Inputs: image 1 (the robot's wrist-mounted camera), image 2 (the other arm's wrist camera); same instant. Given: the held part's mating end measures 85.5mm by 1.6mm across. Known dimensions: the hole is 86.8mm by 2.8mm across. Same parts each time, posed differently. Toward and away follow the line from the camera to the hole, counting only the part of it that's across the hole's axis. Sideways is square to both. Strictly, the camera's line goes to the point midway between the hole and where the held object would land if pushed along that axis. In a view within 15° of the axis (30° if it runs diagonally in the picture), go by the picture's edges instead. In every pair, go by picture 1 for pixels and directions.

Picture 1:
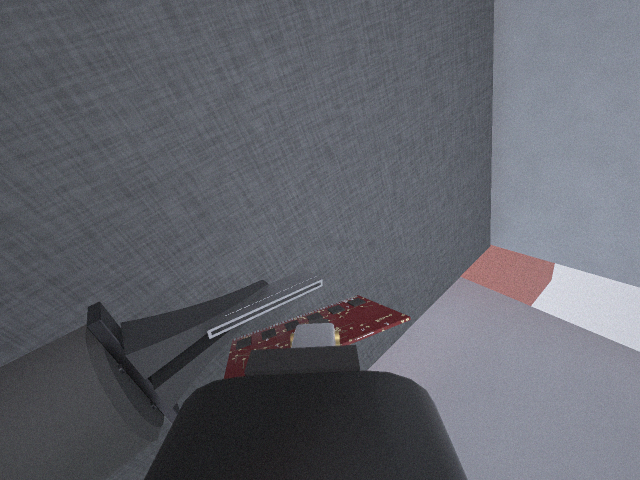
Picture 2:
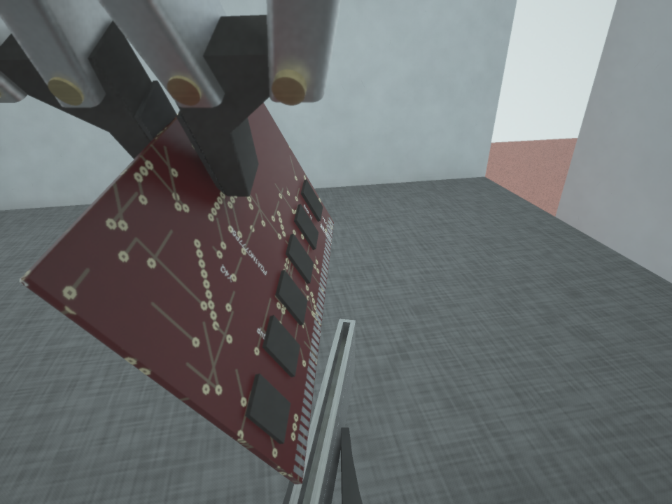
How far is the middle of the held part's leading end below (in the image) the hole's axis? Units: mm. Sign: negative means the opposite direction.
-6.7
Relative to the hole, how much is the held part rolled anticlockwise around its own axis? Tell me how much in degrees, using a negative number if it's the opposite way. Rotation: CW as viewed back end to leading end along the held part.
1
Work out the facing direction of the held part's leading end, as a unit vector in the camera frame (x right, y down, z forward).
[-0.26, 0.04, 0.97]

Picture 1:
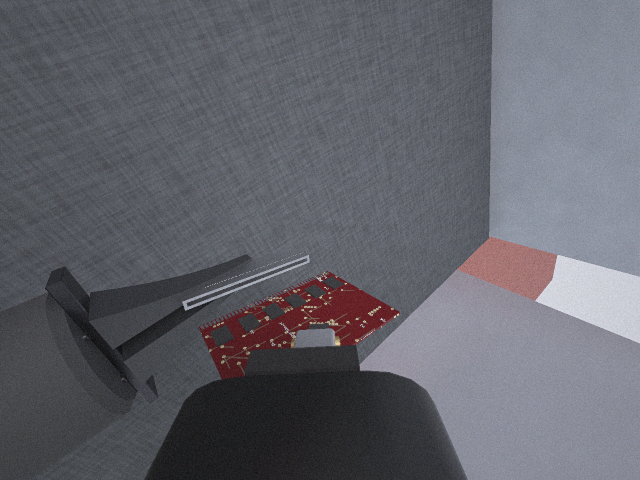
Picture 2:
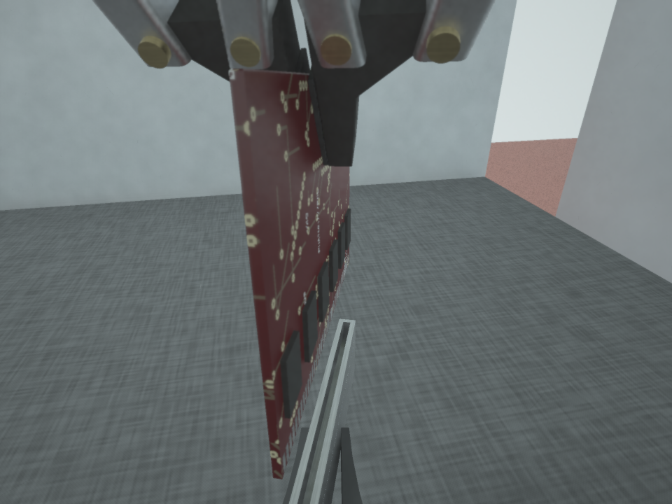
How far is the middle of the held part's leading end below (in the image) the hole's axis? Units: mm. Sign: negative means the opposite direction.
-0.1
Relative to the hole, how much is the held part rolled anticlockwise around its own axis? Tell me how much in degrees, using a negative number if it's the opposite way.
0
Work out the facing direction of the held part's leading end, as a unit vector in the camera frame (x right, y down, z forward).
[-0.60, -0.26, 0.76]

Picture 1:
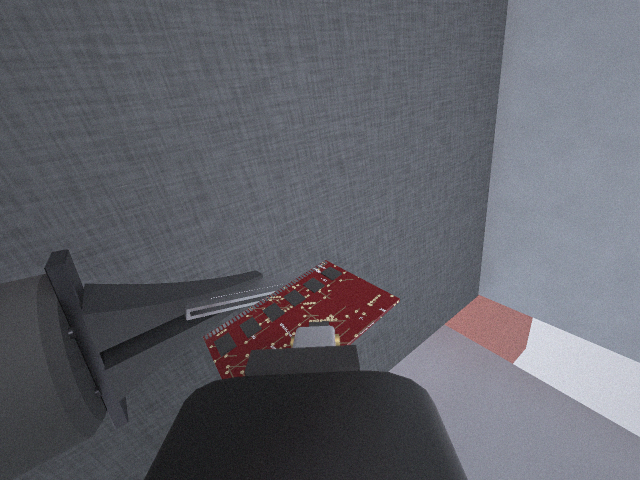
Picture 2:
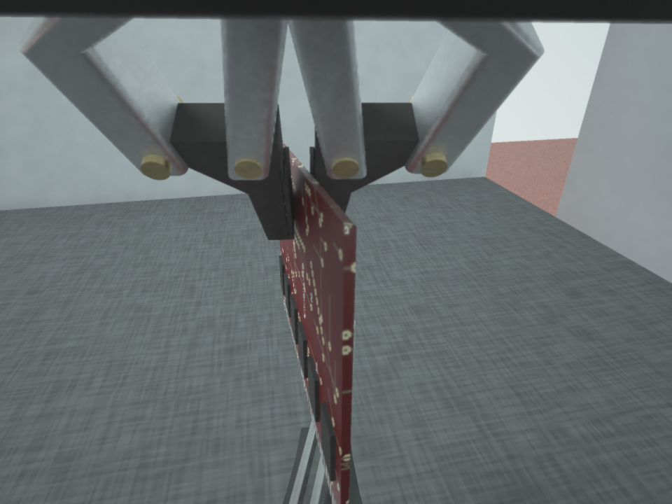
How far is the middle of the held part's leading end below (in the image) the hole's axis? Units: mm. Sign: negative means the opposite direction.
-4.5
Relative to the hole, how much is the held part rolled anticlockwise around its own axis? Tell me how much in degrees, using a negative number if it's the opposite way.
23
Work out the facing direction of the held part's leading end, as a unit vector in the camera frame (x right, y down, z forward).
[-0.60, -0.26, 0.76]
